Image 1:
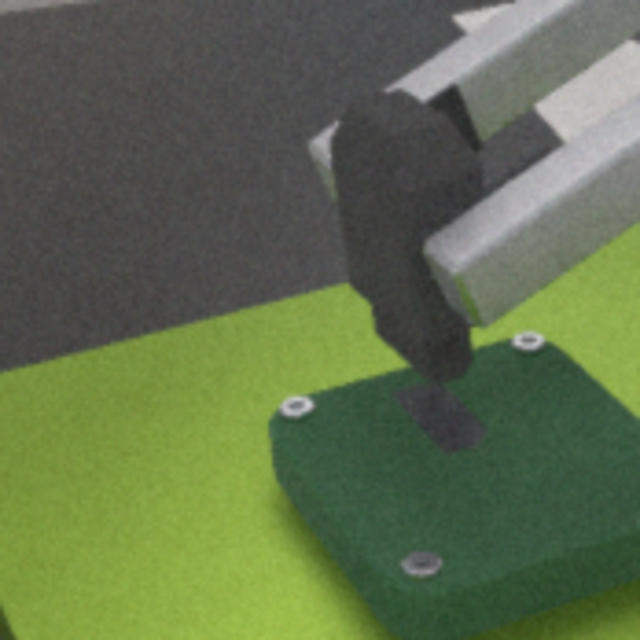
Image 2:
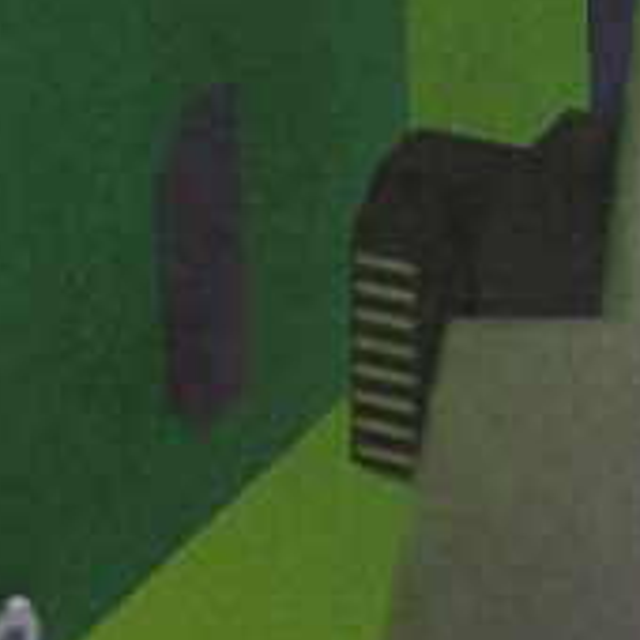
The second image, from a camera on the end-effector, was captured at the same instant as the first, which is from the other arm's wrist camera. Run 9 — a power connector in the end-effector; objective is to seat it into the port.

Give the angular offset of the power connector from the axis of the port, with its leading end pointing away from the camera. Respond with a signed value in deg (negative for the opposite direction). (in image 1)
-1
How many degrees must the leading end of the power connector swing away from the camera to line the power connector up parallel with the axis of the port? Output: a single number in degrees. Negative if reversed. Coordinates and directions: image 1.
1
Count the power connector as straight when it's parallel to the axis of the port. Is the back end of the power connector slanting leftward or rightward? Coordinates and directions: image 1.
It slants leftward.
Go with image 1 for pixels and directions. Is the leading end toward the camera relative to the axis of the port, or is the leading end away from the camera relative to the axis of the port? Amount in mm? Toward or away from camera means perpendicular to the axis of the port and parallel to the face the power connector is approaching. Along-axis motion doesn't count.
0.9 mm away
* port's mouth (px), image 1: (442, 415)
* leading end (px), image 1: (428, 352)
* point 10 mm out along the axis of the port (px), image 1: (440, 360)
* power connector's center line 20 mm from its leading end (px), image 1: (413, 231)
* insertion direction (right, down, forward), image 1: [0.04, 0.77, 0.64]
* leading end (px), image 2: (381, 316)
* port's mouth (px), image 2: (202, 267)
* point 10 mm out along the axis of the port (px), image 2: (355, 298)
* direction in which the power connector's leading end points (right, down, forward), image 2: [-0.95, -0.16, 0.28]
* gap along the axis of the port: 10.9 mm
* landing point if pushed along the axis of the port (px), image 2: (216, 282)
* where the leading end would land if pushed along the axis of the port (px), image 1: (430, 413)
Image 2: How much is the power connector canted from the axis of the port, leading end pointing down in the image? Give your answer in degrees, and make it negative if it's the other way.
-1
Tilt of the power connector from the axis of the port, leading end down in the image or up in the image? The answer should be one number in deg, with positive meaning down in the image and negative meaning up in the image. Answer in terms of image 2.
-1
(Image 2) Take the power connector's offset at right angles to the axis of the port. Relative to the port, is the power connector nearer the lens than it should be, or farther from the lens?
Farther
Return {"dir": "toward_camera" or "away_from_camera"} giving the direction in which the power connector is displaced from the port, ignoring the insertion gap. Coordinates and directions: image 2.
{"dir": "away_from_camera"}
